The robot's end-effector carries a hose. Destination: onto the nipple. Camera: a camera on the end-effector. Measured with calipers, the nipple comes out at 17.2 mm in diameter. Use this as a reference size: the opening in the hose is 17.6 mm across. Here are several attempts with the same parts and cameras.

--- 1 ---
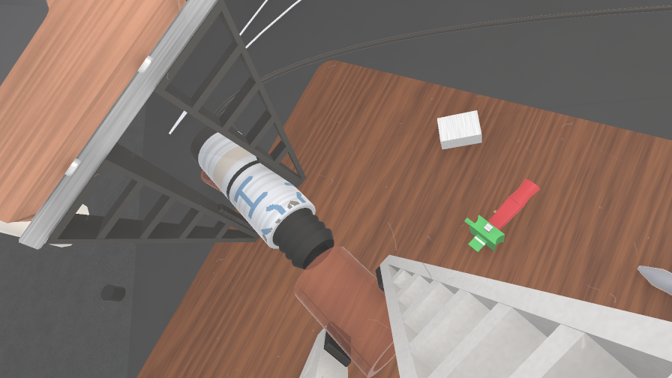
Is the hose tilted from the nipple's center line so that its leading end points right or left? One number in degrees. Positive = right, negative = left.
-2
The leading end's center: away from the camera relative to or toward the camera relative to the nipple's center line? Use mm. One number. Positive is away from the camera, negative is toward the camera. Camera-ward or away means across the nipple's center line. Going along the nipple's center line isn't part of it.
2

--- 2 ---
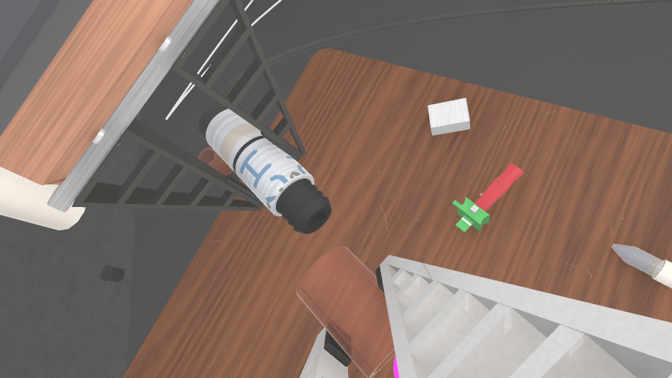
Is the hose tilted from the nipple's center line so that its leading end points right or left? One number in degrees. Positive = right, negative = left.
0
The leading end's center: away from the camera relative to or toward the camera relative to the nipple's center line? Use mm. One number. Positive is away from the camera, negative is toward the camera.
-7

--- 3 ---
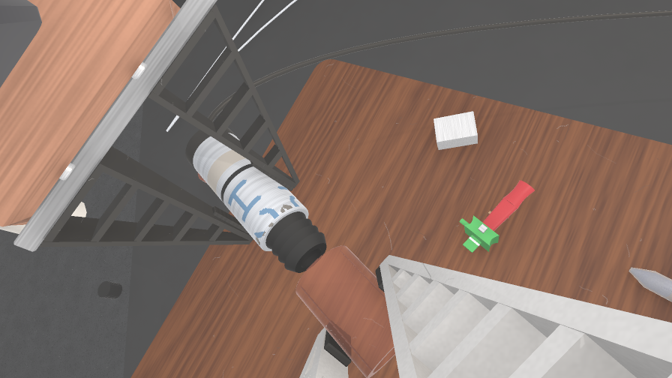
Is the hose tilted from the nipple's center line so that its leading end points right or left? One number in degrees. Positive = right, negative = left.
0
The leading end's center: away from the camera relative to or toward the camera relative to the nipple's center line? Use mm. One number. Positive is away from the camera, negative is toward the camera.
0

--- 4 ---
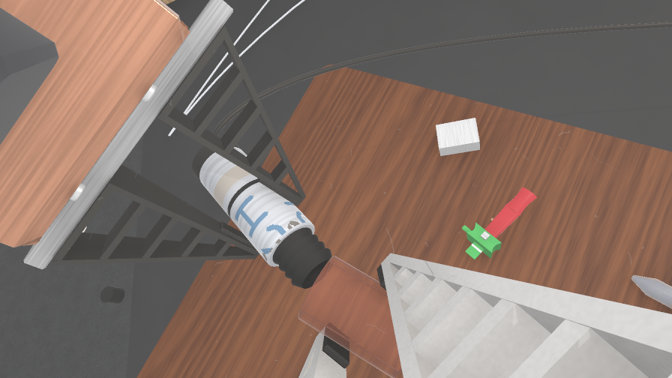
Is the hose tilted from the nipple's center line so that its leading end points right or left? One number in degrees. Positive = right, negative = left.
-17
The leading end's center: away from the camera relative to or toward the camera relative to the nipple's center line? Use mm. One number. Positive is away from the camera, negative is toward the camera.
-6
